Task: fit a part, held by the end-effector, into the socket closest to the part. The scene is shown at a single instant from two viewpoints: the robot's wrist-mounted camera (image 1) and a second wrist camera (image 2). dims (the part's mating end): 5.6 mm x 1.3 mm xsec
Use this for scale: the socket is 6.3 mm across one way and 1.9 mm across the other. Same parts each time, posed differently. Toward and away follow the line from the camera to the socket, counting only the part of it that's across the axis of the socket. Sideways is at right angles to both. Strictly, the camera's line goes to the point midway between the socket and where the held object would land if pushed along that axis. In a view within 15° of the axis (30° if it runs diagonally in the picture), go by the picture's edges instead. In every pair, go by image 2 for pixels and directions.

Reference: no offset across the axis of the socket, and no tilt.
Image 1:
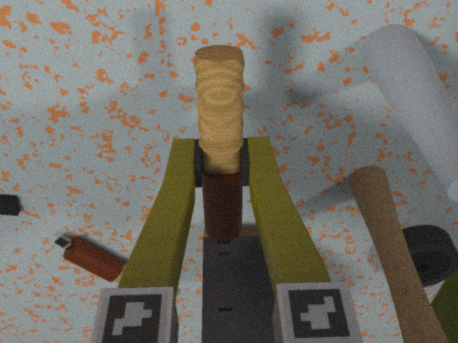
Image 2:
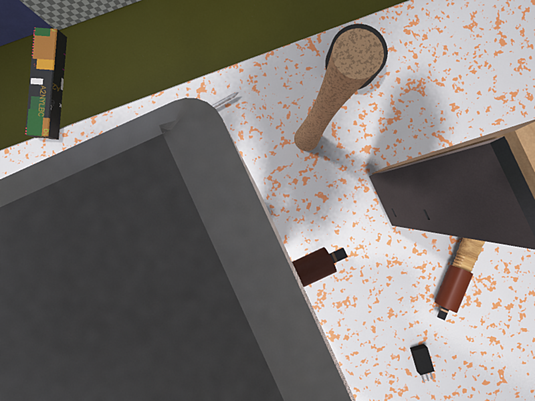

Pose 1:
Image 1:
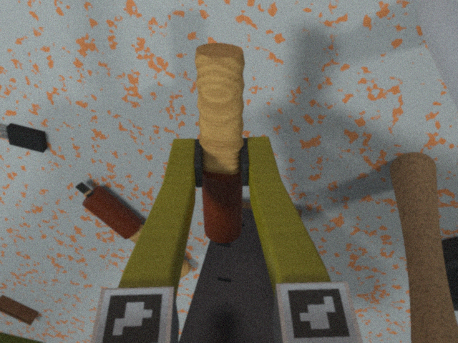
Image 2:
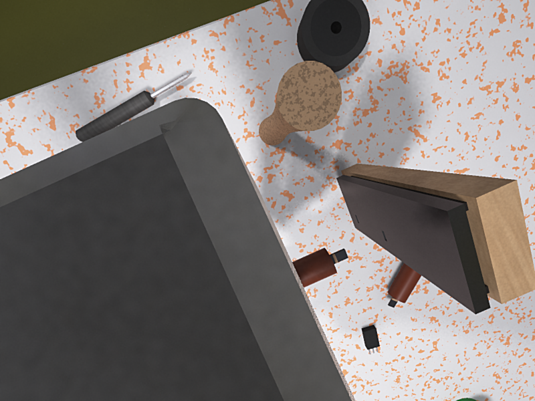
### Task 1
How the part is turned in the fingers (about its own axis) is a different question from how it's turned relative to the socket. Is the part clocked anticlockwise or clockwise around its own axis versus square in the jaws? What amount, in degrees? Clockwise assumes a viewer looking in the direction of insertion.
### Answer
13° clockwise
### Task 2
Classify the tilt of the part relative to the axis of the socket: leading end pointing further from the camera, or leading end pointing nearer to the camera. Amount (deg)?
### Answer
0°
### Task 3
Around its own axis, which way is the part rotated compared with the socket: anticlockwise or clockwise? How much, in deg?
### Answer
0°
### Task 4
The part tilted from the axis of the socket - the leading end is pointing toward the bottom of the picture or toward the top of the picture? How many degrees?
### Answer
0°
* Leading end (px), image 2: (346, 253)
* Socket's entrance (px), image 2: (384, 235)
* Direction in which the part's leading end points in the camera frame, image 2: [0.91, -0.41, -0.02]

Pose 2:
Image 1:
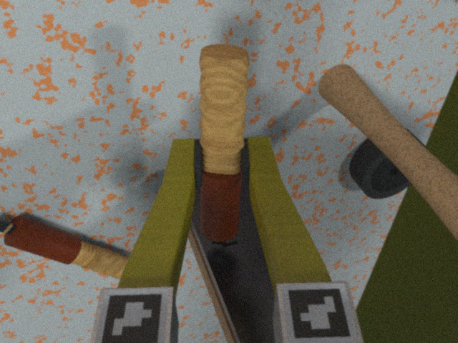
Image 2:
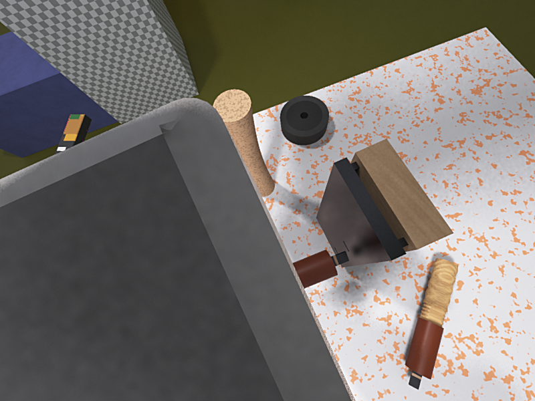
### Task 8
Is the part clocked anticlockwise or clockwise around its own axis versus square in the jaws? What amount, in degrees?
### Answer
9° clockwise
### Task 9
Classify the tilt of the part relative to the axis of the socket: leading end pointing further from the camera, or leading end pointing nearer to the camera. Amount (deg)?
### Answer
0°
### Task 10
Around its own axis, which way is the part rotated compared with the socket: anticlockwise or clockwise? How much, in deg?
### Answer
27° clockwise
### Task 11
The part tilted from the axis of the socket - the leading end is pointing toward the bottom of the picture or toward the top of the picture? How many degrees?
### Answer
2° down
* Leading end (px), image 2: (347, 255)
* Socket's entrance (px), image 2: (346, 246)
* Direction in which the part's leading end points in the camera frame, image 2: [0.93, -0.38, 0.00]

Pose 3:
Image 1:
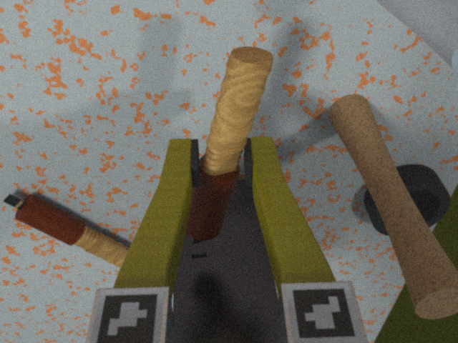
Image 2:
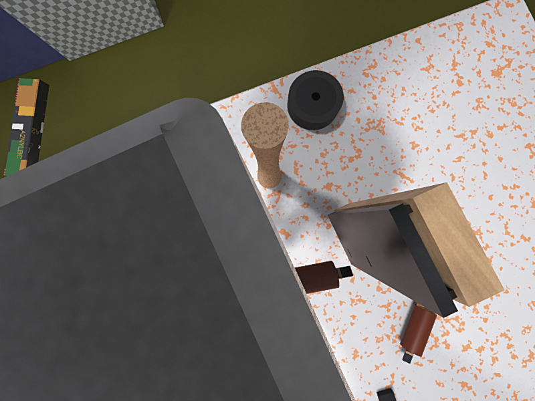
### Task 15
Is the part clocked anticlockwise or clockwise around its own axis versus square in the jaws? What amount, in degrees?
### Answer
30° anticlockwise
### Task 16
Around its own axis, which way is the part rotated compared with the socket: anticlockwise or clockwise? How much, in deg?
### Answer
26° anticlockwise
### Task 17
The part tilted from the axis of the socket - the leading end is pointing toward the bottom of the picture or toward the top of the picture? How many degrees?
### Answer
13° down
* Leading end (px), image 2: (351, 270)
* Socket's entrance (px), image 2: (368, 261)
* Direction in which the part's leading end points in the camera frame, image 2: [0.98, -0.19, 0.00]

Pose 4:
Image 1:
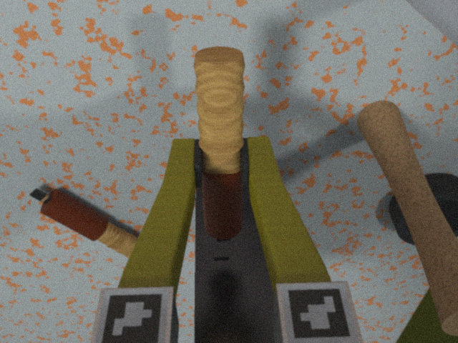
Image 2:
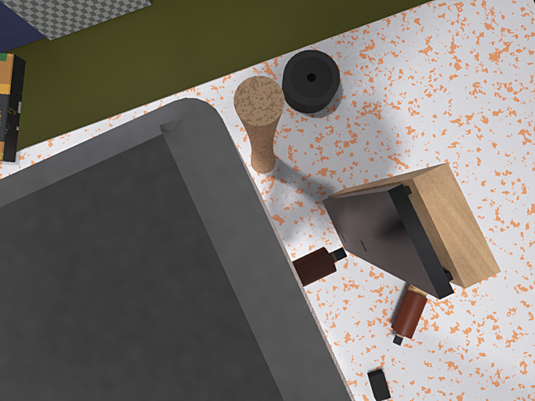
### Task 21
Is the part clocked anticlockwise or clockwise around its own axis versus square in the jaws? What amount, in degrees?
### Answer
0°
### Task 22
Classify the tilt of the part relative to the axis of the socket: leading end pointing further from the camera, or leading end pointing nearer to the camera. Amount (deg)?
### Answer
1° further
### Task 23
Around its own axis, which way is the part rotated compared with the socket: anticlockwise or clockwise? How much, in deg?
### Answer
1° clockwise
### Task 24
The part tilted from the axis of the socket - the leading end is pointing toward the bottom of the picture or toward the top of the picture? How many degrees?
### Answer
0°
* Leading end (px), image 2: (344, 251)
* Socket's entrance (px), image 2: (363, 245)
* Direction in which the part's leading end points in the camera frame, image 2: [0.91, -0.42, 0.04]

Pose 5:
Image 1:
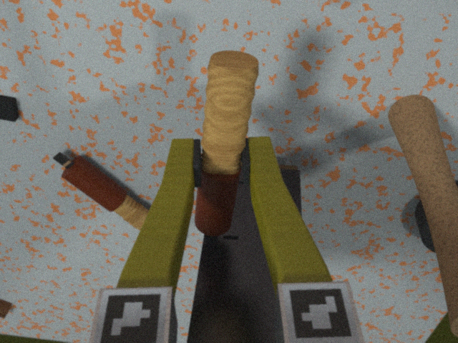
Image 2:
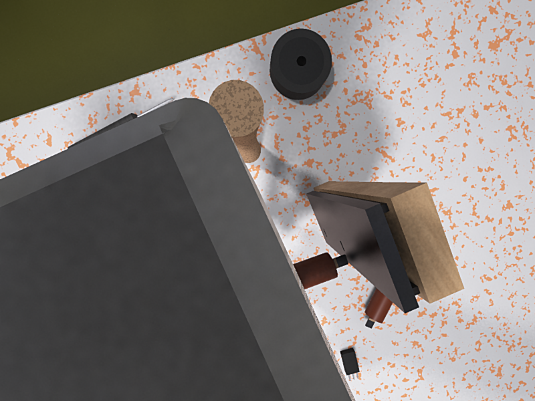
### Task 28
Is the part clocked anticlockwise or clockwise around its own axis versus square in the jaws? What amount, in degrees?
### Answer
0°
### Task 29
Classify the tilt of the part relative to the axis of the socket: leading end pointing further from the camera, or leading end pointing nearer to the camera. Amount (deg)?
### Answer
6° further
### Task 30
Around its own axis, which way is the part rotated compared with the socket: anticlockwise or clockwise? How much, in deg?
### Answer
6° anticlockwise
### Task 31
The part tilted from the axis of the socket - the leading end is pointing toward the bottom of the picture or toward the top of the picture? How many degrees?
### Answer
3° down
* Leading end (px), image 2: (346, 259)
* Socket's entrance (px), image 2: (342, 245)
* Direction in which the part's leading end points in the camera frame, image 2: [0.95, -0.31, 0.09]
